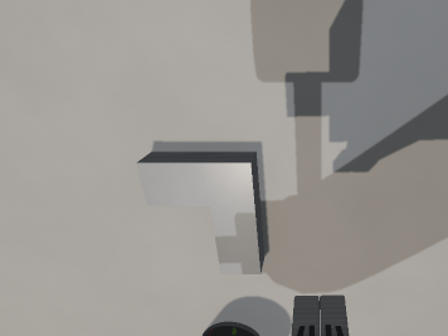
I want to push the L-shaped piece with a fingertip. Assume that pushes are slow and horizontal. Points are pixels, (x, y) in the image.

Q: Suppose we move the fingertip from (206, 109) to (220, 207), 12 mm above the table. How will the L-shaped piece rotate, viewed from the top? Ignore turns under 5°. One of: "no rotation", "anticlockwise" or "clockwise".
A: no rotation
